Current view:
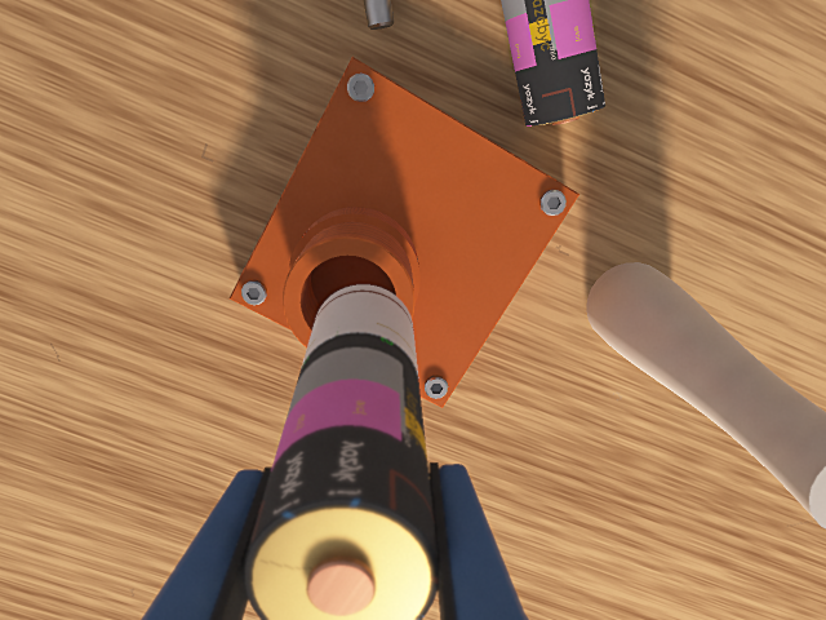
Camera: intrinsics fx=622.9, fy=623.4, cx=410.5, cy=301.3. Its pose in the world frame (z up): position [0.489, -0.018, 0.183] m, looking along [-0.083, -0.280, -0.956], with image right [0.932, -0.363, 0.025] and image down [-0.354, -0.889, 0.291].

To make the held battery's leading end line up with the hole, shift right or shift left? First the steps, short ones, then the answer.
Tip at (363, 330), hole at (348, 302)
Gap along the axis ≈ 10.2 mm
Pushed straight in, it lands at (366, 316)
Its miss has a component of 19.4 px right
Scale that way ≈ 4.42 px/mm
Offset = 19.4 / 4.42 = 4.4 mm
Final answer: left
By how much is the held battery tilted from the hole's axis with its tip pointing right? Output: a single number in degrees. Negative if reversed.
-1
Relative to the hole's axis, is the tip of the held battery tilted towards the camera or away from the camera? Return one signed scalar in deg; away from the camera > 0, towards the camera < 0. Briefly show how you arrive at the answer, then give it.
If it were straight, the held battery would be seen about 20° from end-on
It's seen about 23° from end-on
Its tail end leans 23 - 20 = 3° away from the camera, so its tip points towards the camera
Final answer: -3
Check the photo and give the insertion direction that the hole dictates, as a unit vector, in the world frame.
[0.00, 0.00, -1.00]
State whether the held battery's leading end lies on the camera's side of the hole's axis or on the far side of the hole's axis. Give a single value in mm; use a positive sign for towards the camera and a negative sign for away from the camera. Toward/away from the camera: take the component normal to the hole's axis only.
-2.4
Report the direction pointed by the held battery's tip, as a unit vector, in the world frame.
[0.01, 0.05, -1.00]
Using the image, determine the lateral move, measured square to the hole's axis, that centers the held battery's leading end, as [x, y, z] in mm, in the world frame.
[-2.4, 4.4, 0.0]
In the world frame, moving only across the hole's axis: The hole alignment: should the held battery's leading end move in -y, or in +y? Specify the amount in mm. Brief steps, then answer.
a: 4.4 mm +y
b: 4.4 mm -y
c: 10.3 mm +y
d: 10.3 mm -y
Move right ≈ -4.4 mm, along [0.84, -0.54, 0.00]
Move away from the camera ≈ -2.4 mm, along [-0.54, -0.84, 0.00]
y: -4.4 × -0.54 + -2.4 × -0.84 = 4.4 mm
Final answer: a
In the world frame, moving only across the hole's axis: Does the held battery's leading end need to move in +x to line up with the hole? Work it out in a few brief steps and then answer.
Move right ≈ -4.4 mm, along [0.84, -0.54, 0.00]
Move away from the camera ≈ -2.4 mm, along [-0.54, -0.84, 0.00]
x: -4.4 × 0.84 + -2.4 × -0.54 = -2.4 mm
Final answer: no
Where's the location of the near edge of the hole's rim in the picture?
(357, 256)
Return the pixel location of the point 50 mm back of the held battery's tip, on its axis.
(351, 470)
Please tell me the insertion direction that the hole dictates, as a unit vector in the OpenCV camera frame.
[-0.03, -0.29, 0.96]
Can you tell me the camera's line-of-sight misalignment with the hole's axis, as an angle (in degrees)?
18 degrees
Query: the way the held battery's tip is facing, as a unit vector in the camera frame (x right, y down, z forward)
[-0.04, -0.34, 0.94]
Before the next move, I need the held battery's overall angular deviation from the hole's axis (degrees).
3 degrees
